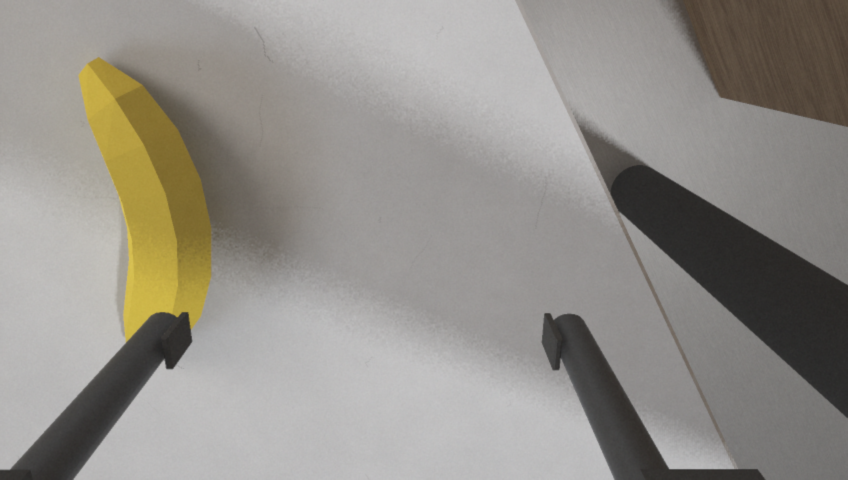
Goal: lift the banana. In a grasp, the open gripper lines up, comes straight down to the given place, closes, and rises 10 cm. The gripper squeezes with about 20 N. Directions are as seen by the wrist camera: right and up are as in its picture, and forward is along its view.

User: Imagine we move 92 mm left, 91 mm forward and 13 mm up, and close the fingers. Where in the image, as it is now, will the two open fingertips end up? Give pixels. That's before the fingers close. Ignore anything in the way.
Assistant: (58, 263) and (284, 264)

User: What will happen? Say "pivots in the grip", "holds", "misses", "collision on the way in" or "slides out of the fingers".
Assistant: holds

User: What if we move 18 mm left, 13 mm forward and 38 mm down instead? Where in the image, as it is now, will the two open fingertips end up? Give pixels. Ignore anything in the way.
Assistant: (147, 449) and (471, 449)

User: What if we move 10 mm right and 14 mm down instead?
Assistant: (226, 376) and (577, 377)
